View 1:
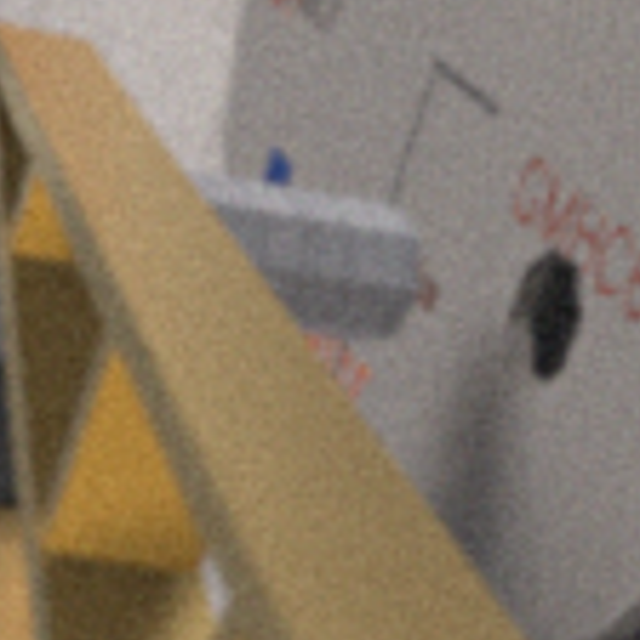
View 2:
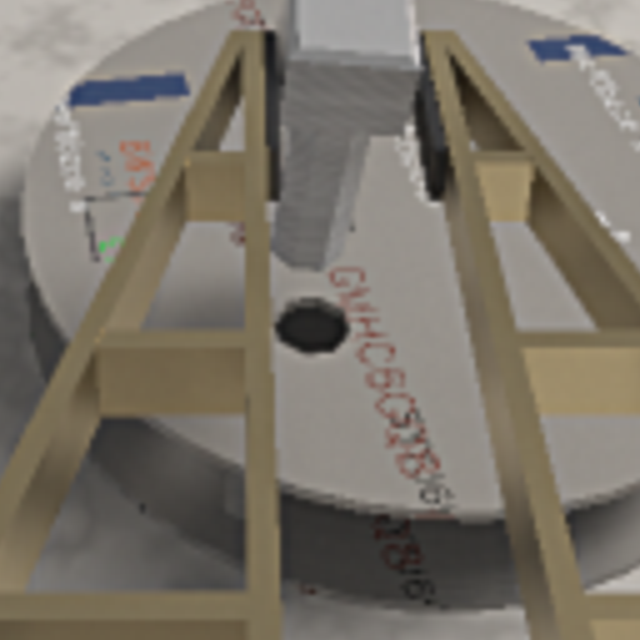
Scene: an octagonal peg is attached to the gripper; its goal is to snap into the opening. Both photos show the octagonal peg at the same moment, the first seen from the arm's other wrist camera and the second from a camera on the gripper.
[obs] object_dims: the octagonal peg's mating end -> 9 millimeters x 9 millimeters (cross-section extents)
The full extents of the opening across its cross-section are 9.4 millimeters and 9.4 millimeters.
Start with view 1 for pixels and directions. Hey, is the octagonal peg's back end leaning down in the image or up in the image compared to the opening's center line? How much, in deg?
1° down

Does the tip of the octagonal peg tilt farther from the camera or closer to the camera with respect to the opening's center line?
Farther

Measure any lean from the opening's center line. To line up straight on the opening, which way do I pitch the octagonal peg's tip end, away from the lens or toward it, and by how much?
Toward the lens, 9°

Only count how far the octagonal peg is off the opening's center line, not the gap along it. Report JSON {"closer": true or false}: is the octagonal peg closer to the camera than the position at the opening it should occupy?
{"closer": false}

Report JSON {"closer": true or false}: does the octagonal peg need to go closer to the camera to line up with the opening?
{"closer": true}

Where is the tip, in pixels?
(381, 275)

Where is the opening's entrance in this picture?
(543, 318)

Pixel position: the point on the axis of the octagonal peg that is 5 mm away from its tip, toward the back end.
(318, 265)

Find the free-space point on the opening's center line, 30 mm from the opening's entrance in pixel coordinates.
(125, 244)

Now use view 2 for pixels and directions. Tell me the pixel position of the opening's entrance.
(311, 325)

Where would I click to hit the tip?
(305, 240)

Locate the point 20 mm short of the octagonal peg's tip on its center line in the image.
(329, 126)

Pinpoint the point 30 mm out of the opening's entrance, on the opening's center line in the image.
(329, 134)

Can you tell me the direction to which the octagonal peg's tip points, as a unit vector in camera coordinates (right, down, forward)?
[-0.10, 0.72, 0.68]

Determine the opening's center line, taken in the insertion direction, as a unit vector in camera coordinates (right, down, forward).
[-0.04, 0.81, 0.58]

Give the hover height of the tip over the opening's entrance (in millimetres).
10.2

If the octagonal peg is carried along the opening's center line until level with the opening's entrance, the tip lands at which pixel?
(299, 300)

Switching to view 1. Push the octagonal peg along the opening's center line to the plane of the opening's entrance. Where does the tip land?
(516, 299)

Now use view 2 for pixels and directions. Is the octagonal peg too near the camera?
No
